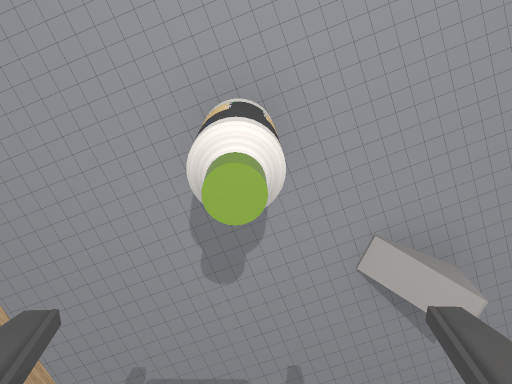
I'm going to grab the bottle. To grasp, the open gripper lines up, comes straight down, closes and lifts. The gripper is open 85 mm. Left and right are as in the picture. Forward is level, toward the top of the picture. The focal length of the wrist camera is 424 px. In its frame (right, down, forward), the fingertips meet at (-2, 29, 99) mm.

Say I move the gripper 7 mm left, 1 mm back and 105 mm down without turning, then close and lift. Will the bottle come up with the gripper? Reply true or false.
true

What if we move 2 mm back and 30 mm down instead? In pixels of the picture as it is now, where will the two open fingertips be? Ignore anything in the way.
(102, 260) and (385, 258)

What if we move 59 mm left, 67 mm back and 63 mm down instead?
(6, 359) and (208, 356)

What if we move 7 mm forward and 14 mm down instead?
(78, 258) and (408, 256)

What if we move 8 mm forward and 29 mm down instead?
(98, 231) and (389, 230)

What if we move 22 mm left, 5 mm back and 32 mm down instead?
(32, 265) and (312, 264)

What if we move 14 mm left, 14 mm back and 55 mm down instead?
(89, 256) and (322, 255)
